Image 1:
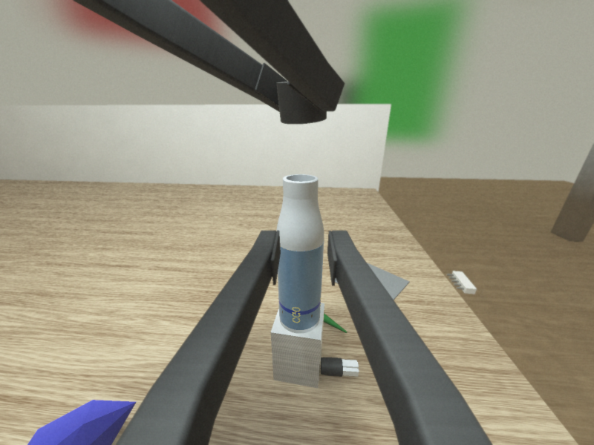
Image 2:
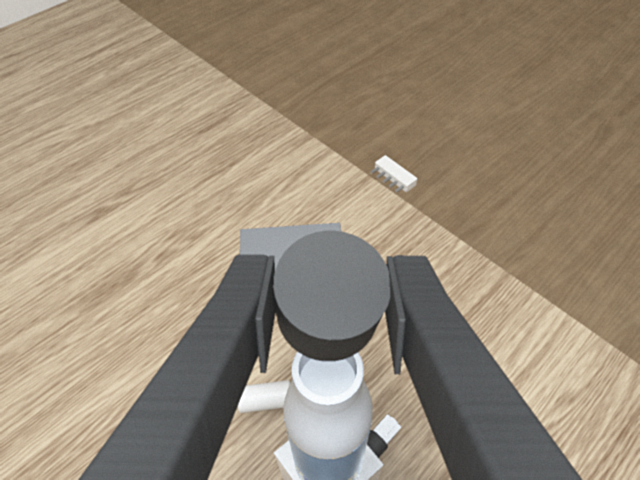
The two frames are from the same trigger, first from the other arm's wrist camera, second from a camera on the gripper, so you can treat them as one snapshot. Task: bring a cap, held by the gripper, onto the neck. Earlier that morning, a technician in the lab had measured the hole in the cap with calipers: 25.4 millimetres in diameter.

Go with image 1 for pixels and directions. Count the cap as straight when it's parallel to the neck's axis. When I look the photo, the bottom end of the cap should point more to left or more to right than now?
left
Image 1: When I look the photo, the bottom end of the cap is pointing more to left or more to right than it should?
right
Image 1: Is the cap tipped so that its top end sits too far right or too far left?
left
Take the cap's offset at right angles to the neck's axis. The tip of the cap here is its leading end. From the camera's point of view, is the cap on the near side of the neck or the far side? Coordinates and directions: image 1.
The far side.
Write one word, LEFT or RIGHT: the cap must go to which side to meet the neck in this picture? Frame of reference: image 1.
LEFT
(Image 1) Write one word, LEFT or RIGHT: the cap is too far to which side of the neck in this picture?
RIGHT
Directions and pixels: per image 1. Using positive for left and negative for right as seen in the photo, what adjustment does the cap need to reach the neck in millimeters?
+1.6 mm
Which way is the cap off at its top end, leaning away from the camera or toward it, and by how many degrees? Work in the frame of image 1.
Toward the camera, 9°
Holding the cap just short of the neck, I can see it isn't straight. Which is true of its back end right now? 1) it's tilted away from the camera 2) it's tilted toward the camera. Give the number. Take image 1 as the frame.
2
